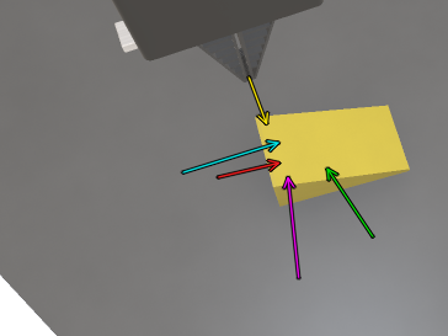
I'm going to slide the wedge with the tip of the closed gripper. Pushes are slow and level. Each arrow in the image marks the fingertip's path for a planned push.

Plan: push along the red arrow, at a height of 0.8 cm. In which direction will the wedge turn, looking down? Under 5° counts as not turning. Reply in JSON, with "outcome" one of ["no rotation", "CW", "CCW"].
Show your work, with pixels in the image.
The push goes from [218, 177] to [278, 163].
In the image, it goes mostly right.
The center of mass is at [316, 153].
The push's line passes through the center of mass.
Pushing right, through the center of mass, slides it with almost no turn.
Answer: {"outcome": "no rotation"}
